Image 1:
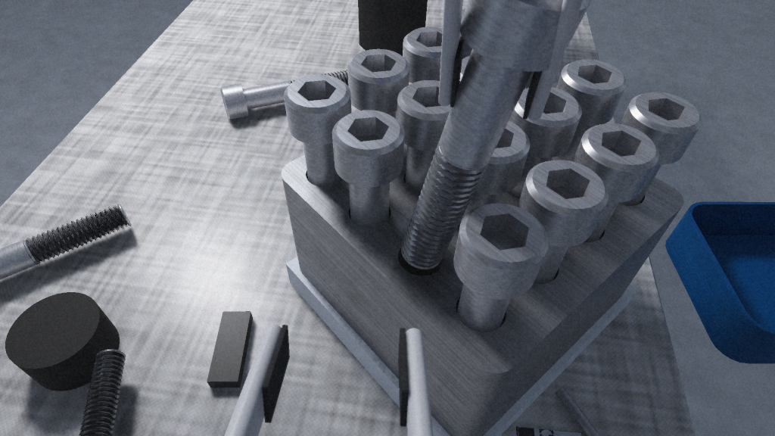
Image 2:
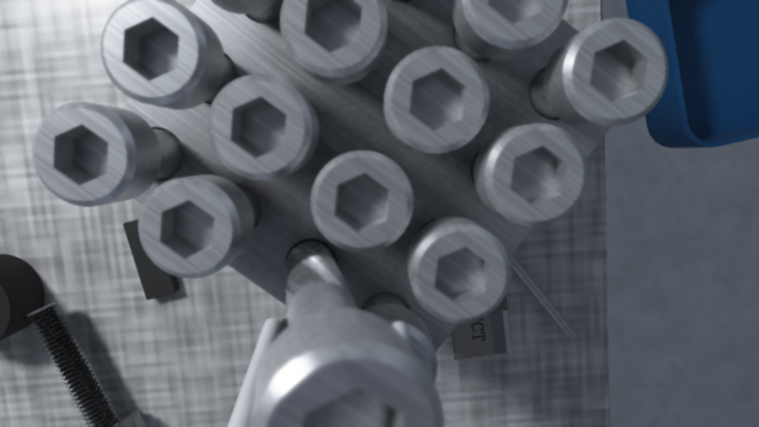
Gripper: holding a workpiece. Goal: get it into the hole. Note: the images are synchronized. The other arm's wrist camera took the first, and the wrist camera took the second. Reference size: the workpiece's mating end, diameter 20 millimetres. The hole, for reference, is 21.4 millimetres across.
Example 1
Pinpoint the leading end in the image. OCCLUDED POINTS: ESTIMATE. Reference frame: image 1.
(421, 252)

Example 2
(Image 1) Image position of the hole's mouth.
(420, 257)

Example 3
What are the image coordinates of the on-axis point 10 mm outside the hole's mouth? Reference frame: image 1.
(422, 243)

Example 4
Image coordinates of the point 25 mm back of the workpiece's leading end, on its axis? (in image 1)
(435, 218)

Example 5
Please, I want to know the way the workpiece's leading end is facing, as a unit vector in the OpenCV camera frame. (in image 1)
[-0.19, 0.62, 0.76]

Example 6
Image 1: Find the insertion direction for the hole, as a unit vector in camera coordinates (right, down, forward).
[-0.01, 0.66, 0.75]

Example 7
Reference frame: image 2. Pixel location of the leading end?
(310, 265)

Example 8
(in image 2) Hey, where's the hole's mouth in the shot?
(311, 264)

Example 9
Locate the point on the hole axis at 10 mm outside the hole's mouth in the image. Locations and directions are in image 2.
(308, 269)

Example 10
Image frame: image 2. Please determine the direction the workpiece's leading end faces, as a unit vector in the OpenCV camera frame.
[-0.18, -0.11, 0.98]

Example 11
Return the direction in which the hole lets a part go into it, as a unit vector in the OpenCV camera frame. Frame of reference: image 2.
[0.00, -0.12, 0.99]

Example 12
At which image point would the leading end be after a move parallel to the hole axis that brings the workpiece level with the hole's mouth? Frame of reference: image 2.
(311, 264)

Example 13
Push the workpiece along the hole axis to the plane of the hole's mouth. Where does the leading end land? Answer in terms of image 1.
(420, 257)

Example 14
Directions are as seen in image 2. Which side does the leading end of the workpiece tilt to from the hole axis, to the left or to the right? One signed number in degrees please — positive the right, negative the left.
-10

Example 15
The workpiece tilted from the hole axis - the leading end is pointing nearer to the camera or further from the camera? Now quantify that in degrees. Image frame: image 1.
1° further

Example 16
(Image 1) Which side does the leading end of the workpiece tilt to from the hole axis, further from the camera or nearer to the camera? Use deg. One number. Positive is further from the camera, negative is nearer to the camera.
+1
